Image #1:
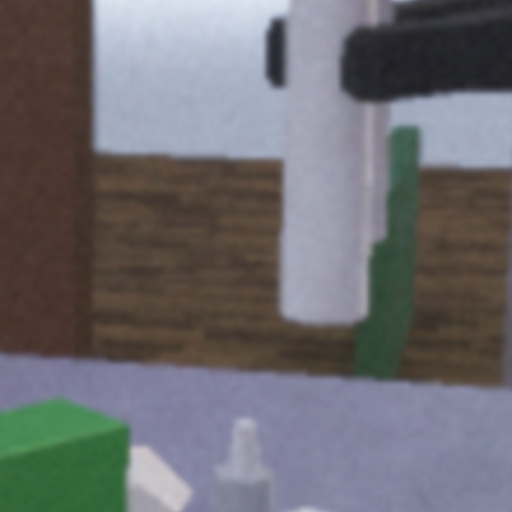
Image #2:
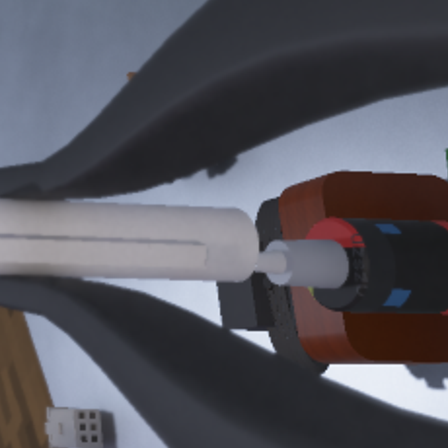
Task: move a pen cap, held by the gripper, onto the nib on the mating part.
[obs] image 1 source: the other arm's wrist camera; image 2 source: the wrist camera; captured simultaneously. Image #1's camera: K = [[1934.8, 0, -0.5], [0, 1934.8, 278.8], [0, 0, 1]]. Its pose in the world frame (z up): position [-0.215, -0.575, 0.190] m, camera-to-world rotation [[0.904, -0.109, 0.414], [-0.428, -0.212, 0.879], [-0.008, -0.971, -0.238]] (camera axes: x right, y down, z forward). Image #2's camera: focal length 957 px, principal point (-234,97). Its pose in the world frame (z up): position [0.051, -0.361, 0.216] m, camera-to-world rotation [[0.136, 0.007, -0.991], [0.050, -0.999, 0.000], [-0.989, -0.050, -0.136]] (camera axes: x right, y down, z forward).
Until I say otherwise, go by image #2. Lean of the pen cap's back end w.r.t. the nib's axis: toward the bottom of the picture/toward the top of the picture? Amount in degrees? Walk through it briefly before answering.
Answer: Leading end at (237,244)
30 mm back along its center line: (41,237)
If it were straight, that would be at (41,238)
The difference has a component of 0.8 px toward the top of the picture
At about 7.14 px/mm, that's 0.8 / 7.14 = 0.1 mm
Its back end leans asin(0.1 / 30) = 0° that way
Answer: 0°
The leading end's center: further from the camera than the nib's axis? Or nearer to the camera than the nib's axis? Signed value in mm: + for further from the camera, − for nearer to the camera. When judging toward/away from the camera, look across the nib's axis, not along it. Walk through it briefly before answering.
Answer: Image #2: leading end at (237,244), nib at (242,261)
Image #1: leading end at (323,314), nib at (245,422)
Let g be the gap along the axis, d the offset away from image #2's camera, and s the offset downward in image #2
s ≈ -2.5 mm
In image #2 it looks 0.6 mm out along the axis: 0.83 g + 0.56 d = 0.6
In image #1 it looks 13.9 mm out along the axis: 0.95 g - 0.2 d - 0.23 s = 13.9
Solving: g = 10.9 mm, d = -15.0 mm
Answer: -15.0
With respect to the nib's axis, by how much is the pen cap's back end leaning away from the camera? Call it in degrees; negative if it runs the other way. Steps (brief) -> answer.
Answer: If it were straight, the pen cap would be seen about 56° from end-on
It's seen about 56° from end-on
Its back end leans 56 - 56 = 0°
Answer: 0
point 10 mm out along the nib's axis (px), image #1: (246,343)
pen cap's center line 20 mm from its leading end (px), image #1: (327,157)
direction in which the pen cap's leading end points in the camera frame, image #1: [0.01, 0.97, 0.24]
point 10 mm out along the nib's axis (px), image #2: (184,259)
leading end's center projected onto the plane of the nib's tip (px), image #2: (305,246)
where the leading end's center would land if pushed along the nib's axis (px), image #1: (321,396)
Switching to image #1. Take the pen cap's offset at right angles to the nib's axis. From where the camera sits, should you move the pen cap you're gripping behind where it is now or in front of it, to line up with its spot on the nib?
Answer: In front
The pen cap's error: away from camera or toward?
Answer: Away from the camera.
